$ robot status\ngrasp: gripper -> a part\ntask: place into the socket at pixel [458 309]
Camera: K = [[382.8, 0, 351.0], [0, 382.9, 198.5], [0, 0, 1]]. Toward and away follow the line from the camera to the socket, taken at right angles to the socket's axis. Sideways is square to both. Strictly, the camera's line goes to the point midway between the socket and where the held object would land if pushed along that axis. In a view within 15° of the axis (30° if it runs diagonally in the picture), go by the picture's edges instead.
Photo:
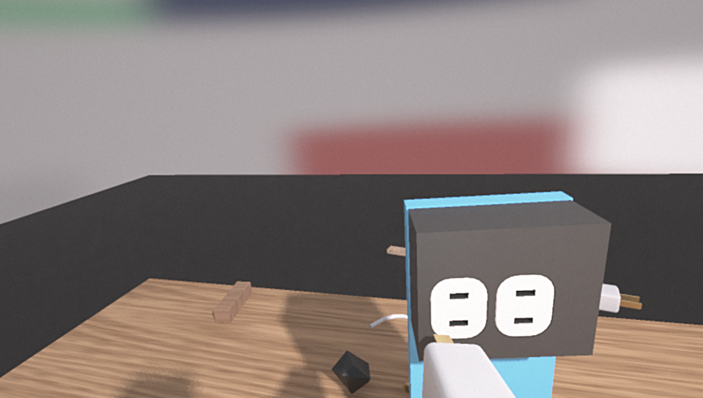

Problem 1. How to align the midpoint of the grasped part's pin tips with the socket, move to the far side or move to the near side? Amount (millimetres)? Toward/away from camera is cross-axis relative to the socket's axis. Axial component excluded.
11.6 mm to the near side
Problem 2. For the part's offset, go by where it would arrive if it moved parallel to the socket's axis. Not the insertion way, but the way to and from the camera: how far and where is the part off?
11.6 mm too far from the camera
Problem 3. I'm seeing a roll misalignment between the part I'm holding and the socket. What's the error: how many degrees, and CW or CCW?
6° CW
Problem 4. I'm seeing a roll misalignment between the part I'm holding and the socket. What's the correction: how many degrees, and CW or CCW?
6° CCW
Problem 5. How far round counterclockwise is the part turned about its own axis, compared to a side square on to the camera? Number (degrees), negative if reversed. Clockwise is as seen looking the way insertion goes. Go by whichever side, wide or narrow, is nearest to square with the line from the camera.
-26
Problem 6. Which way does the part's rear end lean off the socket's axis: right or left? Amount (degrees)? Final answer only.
5 deg right
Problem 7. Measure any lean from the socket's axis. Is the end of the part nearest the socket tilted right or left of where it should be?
left
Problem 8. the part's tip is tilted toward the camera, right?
no
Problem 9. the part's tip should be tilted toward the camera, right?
yes
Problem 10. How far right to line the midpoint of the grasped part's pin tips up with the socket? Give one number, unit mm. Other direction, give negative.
+12.5
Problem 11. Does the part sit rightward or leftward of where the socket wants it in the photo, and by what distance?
Leftward, 12.5 mm
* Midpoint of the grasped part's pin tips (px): (440, 351)
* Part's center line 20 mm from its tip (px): (451, 377)
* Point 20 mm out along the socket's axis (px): (472, 342)
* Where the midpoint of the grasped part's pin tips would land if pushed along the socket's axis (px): (437, 341)
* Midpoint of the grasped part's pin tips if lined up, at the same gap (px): (462, 319)
